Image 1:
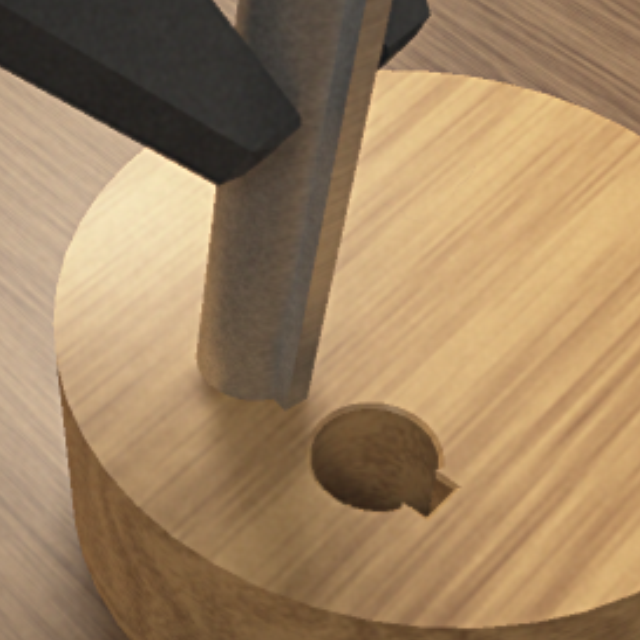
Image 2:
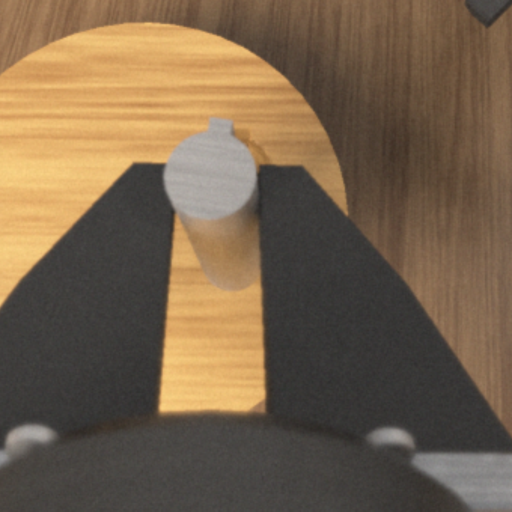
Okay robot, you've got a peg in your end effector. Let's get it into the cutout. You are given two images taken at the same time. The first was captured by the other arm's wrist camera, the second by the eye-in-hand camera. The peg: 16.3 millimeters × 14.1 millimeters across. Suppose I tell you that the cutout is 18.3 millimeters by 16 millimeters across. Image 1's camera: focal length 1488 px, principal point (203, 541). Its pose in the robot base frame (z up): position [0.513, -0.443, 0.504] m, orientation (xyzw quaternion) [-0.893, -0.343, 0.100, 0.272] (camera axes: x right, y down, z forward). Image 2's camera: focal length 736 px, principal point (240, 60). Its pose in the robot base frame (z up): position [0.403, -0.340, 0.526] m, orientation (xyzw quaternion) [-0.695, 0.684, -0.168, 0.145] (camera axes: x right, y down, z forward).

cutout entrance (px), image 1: (374, 456)
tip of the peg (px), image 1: (250, 360)
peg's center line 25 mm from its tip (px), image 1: (273, 212)
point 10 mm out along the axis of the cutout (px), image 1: (383, 405)
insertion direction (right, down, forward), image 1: [-0.01, 0.55, 0.83]
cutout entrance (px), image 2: (237, 168)
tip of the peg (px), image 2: (232, 259)
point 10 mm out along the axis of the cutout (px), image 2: (238, 155)
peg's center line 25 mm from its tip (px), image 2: (225, 231)
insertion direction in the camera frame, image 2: [-0.03, 0.43, 0.90]
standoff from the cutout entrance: 1 mm
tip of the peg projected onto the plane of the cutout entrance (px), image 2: (232, 259)
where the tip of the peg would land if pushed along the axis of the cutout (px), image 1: (249, 363)

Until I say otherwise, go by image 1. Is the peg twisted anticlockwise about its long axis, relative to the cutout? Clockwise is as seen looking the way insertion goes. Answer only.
no

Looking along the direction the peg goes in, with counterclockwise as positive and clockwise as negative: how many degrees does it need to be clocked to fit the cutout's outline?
10°

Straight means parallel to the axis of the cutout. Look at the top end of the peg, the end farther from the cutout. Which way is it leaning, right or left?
Right

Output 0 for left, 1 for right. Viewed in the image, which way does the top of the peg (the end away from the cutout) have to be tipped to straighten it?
0

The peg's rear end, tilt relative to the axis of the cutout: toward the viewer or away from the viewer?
away

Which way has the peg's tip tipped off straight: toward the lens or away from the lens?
Toward the lens, by 3°.

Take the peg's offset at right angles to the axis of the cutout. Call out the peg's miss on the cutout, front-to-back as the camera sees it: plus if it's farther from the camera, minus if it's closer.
+13 mm

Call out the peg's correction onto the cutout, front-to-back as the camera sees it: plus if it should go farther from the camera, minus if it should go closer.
-13 mm

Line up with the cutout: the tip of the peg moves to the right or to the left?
right

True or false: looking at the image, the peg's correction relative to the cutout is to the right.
True

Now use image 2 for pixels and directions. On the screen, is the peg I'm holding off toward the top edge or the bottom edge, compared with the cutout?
bottom

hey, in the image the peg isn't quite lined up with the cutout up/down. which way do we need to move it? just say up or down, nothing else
up
